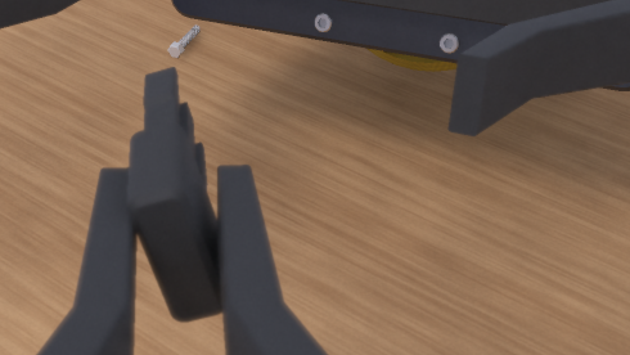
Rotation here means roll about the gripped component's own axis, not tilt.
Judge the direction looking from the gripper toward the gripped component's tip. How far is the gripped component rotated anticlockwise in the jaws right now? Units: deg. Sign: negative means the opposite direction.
16

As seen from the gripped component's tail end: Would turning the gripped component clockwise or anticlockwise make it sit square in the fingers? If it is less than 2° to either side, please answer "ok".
clockwise

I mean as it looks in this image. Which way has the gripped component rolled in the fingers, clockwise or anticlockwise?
anticlockwise

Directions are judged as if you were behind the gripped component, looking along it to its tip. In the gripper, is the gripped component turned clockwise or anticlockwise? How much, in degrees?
anticlockwise, 16°
